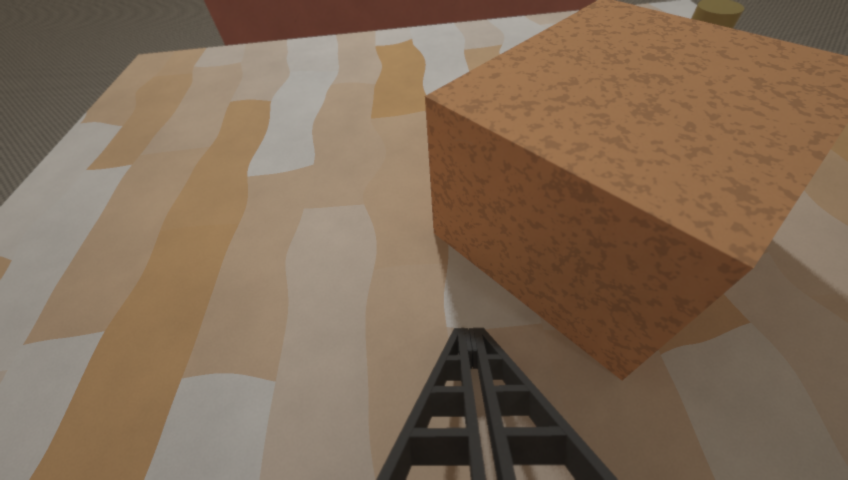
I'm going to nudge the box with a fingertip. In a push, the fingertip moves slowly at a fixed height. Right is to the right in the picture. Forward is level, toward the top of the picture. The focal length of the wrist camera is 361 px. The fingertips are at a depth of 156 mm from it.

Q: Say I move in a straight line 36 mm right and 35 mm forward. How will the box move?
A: It slides along with almost no turn.

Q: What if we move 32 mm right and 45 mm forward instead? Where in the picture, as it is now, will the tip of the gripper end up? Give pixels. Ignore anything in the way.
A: [526, 251]

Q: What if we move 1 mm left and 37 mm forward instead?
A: [460, 266]
